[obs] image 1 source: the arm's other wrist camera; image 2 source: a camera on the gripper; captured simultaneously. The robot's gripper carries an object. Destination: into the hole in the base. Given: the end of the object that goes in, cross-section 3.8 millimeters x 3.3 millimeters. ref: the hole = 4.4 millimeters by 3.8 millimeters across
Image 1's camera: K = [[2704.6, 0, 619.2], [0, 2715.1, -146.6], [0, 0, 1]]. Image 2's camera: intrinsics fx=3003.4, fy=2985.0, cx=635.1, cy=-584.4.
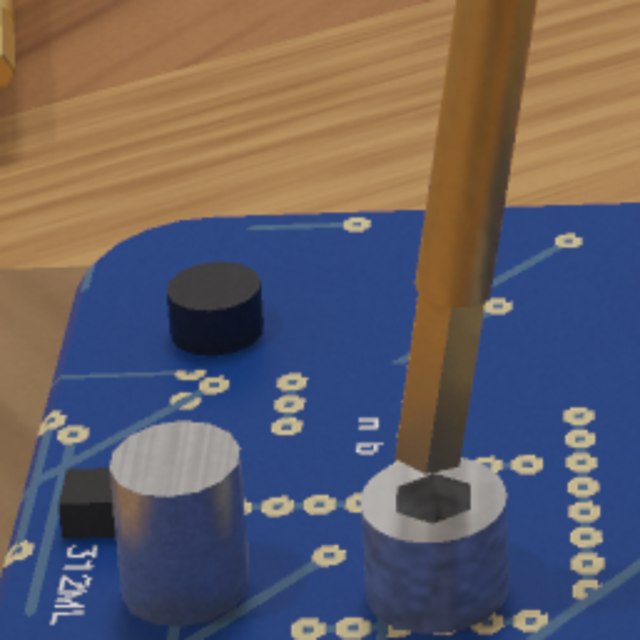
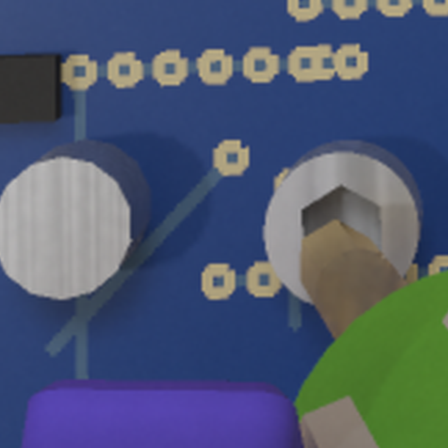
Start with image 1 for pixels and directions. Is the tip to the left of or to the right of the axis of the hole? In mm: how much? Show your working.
Tip at (427, 455), hole at (433, 498)
Gap along the axis ≈ 3.2 mm
Pushed straight in, it lands at (430, 508)
Its miss has a component of 3.9 px left
Scale that way ≈ 19.5 px/mm
Offset = 3.9 / 19.5 = 0.2 mm
So: left, 0.2 mm

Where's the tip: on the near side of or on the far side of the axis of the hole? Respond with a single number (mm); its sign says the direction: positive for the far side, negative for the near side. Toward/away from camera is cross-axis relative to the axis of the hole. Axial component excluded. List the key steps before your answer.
Tip at (427, 455), hole at (433, 498)
Gap along the axis ≈ 3.2 mm
Pushed straight in, it lands at (430, 508)
Its miss has a component of 9.9 px to the near side
Scale that way ≈ 11.61 px/mm
Offset = 9.9 / 11.61 = 0.9 mm
So: -0.9

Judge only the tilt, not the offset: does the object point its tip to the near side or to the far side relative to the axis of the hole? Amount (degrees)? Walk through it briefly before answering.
If it were straight, the object would be seen about 56° from end-on
It's seen about 55° from end-on
Its back end leans 56 - 55 = 1° to the near side, so its tip points to the far side
So: far side, 1 degree
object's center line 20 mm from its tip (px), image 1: (480, 108)
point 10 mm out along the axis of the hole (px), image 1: (426, 330)
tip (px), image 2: (334, 258)
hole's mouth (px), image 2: (341, 230)
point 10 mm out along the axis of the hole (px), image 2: (329, 261)
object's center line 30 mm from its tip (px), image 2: (417, 377)
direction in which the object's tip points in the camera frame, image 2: [-0.20, 0.12, 0.97]
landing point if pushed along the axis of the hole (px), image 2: (338, 249)

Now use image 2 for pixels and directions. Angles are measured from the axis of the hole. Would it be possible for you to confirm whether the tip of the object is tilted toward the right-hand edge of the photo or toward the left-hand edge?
It is tilted toward the left-hand edge.

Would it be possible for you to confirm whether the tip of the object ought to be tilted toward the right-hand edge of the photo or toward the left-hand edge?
It ought to be tilted toward the right-hand edge.

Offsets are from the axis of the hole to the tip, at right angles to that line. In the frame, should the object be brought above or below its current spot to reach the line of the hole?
Above
